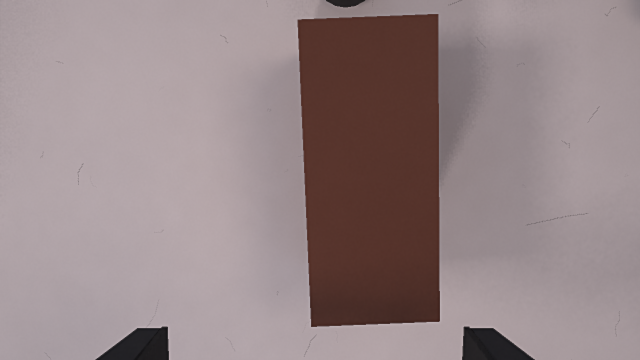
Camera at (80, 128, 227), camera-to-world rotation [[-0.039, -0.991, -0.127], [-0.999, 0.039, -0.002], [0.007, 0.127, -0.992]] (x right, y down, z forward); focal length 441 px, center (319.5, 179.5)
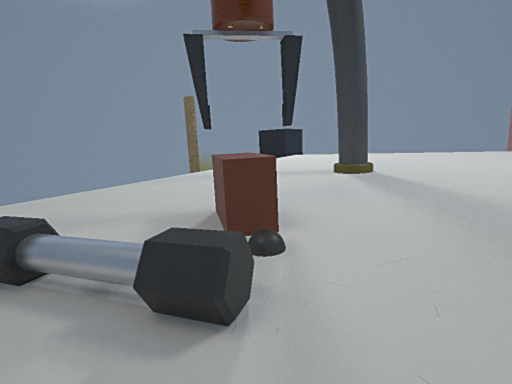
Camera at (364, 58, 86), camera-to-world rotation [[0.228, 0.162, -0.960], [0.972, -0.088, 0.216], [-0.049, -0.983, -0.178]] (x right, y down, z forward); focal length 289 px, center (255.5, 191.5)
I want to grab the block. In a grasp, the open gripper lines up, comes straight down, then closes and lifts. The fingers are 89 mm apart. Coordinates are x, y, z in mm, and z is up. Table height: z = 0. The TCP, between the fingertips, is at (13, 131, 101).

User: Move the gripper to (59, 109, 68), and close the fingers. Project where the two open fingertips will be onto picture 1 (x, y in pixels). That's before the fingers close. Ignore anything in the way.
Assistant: (248, 178) and (492, 179)

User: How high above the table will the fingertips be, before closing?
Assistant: 68 mm

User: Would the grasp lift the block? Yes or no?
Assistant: Yes
